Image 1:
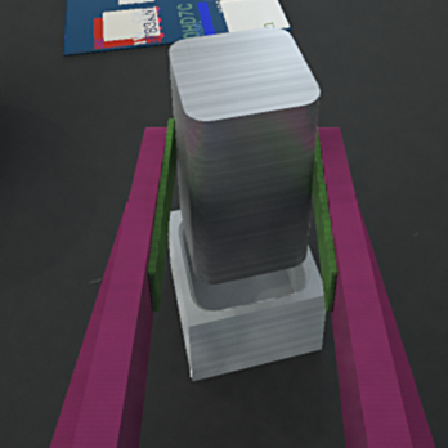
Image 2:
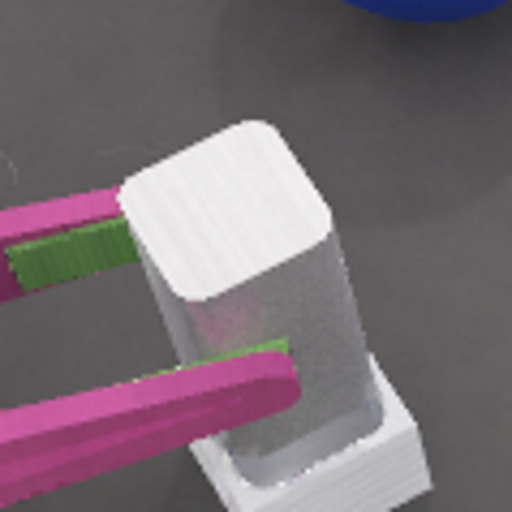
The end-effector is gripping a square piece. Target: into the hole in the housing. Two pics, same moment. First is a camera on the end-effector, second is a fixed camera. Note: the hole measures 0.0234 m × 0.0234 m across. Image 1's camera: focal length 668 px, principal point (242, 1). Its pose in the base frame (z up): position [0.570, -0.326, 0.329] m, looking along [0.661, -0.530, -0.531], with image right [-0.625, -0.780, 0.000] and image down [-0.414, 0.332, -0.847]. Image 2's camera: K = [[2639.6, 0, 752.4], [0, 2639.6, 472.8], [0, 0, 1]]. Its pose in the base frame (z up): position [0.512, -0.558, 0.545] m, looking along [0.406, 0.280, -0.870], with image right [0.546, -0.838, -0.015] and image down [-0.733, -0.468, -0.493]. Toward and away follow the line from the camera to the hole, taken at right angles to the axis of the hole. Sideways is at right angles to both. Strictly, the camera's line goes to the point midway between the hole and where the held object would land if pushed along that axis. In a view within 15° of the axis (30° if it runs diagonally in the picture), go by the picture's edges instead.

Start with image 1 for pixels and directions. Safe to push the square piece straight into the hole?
Yes. It's lined up and straight, so guide it straight in.
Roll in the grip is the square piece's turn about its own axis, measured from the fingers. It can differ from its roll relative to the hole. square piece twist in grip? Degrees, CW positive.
-14°
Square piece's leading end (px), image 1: (241, 228)
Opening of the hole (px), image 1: (242, 251)
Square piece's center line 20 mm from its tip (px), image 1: (241, 159)
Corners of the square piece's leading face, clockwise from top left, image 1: (177, 196), (278, 177), (312, 263), (197, 288)
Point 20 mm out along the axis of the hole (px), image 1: (242, 185)
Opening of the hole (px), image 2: (287, 399)
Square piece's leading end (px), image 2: (278, 373)
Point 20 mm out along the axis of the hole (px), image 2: (263, 327)
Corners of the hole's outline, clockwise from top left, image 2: (181, 379), (320, 308), (393, 419), (252, 494)
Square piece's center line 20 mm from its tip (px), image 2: (254, 298)
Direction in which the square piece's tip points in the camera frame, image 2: [0.01, 0.49, 0.87]
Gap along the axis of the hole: 7.3 mm
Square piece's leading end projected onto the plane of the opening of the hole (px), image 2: (287, 399)
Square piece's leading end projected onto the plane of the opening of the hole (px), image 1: (241, 251)
